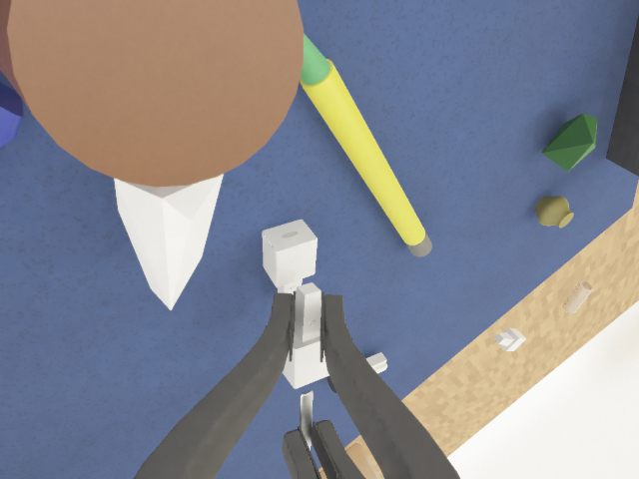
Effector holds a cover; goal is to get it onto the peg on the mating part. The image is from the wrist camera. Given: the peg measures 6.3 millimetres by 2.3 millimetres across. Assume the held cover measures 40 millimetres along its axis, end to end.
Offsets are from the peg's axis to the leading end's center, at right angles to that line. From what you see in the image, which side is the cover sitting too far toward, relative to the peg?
The left
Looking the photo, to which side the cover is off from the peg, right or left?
Left
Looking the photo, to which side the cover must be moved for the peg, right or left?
Right
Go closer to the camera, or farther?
Farther.
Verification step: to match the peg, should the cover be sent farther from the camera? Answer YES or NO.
YES
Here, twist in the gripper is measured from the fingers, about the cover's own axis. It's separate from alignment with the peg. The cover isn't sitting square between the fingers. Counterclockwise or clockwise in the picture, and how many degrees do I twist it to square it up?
Clockwise, 31.1°
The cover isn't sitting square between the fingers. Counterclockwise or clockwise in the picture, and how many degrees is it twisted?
Counterclockwise, 31.1°
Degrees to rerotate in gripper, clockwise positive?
+31.1°
